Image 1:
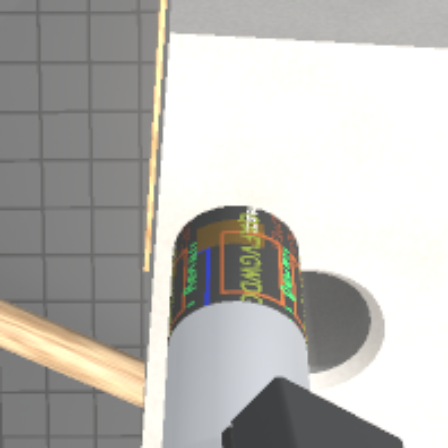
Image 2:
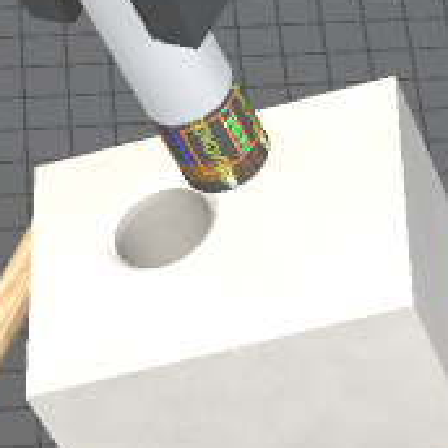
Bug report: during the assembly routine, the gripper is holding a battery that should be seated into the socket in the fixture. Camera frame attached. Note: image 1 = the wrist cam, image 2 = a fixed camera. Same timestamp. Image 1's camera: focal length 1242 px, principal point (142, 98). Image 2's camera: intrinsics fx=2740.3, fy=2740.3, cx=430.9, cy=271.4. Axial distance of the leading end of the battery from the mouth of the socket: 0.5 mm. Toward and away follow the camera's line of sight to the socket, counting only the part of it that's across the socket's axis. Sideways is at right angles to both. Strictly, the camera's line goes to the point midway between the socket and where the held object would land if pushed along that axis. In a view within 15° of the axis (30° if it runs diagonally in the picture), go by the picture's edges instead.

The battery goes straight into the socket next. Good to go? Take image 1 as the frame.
Not yet. Move the battery 9.0 mm to the right and 16.2 mm further from the camera. Then slide it straight in.
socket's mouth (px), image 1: (304, 332)
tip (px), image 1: (235, 254)
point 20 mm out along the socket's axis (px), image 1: (316, 429)
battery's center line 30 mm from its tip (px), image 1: (237, 408)
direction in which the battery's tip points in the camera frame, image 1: [0.06, -0.54, 0.84]
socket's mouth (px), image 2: (159, 221)
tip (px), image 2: (227, 159)
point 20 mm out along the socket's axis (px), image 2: (122, 155)
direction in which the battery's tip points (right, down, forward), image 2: [0.32, 0.63, 0.71]
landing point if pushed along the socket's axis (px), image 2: (228, 160)
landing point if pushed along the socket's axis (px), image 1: (235, 251)
